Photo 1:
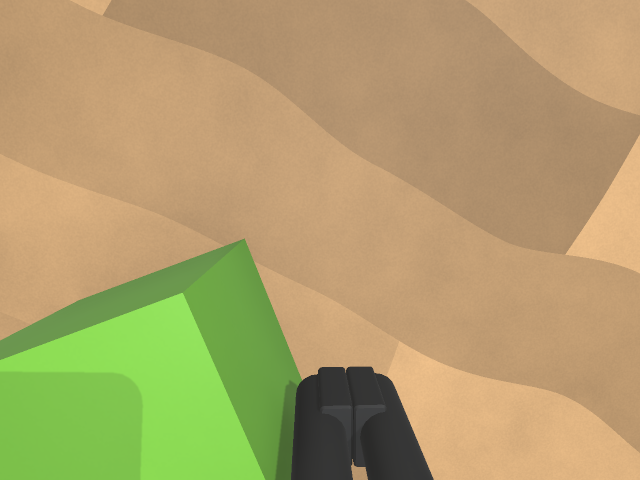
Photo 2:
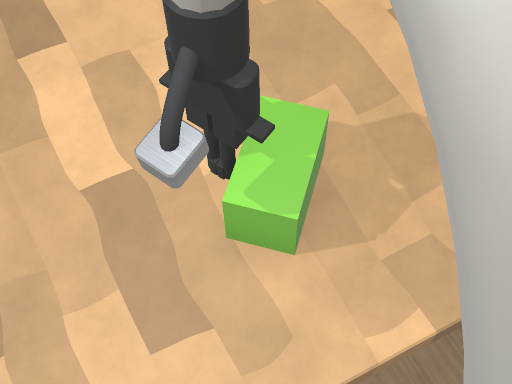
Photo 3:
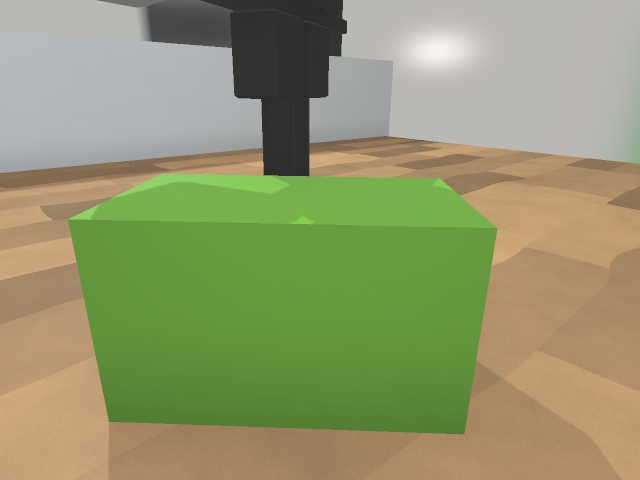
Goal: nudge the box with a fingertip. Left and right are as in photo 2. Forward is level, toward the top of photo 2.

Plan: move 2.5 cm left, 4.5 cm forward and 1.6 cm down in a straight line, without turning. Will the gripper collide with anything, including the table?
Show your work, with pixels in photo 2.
Path of the gripper's tip: [222, 169] to [198, 138]
Height above the table: 3.2 cm to 1.6 cm
Nothing is in the way.
Answer: No.
